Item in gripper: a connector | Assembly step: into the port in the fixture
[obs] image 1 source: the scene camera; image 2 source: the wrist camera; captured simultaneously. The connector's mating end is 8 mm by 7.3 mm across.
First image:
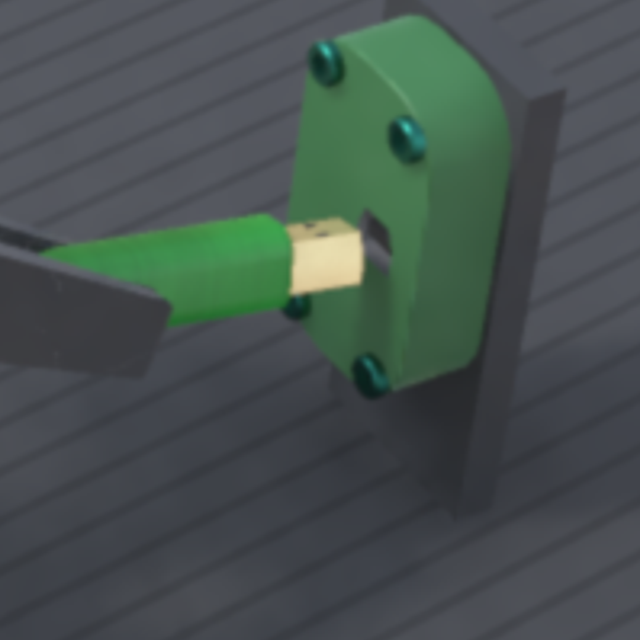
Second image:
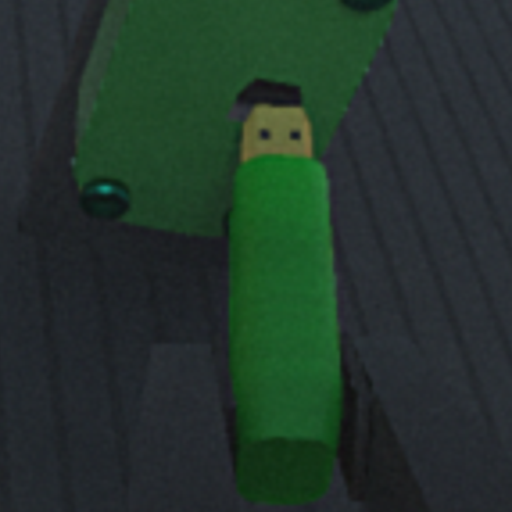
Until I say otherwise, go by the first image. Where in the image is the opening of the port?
(374, 239)
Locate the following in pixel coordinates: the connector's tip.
(348, 248)
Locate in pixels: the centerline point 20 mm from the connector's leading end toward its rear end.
(226, 268)
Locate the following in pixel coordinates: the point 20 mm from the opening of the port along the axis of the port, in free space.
(257, 278)
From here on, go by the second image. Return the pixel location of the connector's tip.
(276, 129)
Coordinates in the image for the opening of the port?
(268, 103)
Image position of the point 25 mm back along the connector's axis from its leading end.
(280, 273)
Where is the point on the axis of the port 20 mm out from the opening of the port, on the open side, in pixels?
(280, 225)
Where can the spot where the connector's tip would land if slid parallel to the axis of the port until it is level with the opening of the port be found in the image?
(273, 101)
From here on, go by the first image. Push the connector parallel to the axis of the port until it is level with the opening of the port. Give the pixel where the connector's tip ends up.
(376, 239)
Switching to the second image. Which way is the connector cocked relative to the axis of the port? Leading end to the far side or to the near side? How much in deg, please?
far side, 7°
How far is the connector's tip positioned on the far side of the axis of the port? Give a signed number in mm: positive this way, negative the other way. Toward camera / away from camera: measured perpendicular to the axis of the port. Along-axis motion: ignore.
-0.2
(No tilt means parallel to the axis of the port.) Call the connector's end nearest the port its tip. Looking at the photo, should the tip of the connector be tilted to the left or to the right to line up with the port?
To the left.
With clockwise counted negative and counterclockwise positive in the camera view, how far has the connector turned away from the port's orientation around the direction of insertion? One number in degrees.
+15°
